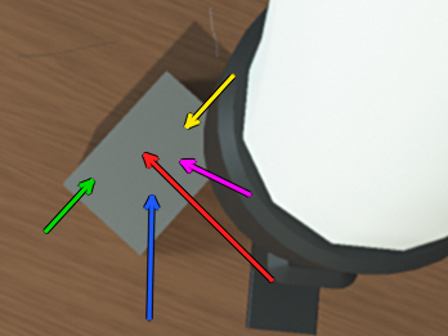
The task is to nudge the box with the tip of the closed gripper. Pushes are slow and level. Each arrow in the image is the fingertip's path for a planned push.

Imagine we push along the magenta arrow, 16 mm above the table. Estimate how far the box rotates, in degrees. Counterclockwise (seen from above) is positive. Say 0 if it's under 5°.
26

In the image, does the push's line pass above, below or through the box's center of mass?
Above it

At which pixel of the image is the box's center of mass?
(153, 164)
